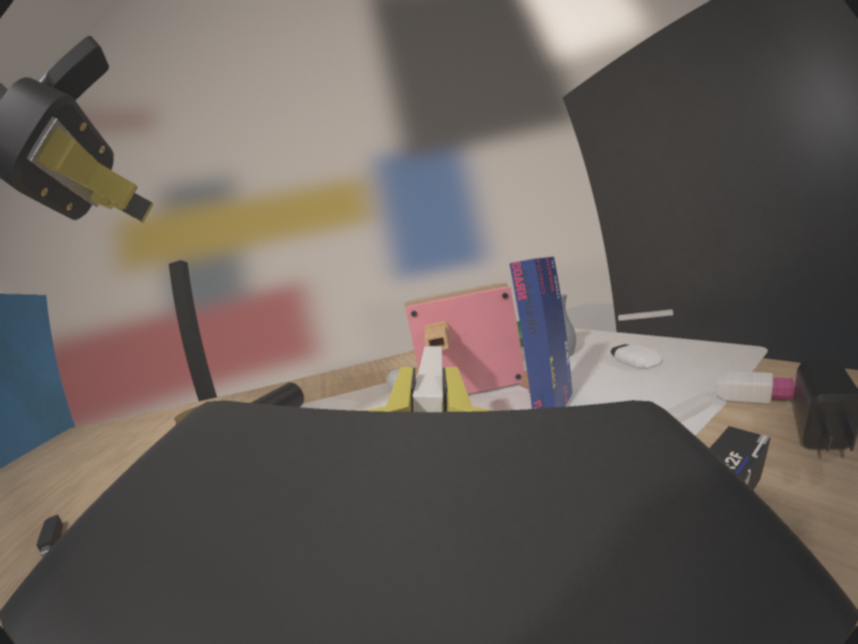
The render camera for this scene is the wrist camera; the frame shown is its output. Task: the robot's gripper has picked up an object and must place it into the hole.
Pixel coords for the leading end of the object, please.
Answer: (433, 351)
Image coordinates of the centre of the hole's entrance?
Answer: (436, 343)
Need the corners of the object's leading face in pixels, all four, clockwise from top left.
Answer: (424, 346), (441, 346), (441, 356), (424, 356)
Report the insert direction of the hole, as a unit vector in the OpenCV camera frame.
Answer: [0.03, -0.12, 0.99]
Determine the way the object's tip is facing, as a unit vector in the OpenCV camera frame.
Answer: [0.03, -0.12, 0.99]
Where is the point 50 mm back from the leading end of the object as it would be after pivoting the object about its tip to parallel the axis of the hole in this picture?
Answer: (431, 378)
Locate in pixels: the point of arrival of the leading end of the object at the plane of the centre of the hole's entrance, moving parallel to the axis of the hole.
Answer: (433, 343)
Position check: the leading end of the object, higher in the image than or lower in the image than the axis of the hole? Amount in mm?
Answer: Lower, 0.4 mm
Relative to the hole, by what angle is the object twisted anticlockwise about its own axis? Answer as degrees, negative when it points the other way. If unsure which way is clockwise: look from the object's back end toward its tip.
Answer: -12
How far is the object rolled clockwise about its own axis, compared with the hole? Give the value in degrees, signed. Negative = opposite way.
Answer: 12
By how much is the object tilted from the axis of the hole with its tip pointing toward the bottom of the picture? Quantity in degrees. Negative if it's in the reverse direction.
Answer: 0
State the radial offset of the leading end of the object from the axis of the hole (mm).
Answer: 1.8 mm
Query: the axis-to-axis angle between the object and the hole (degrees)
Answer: 0°
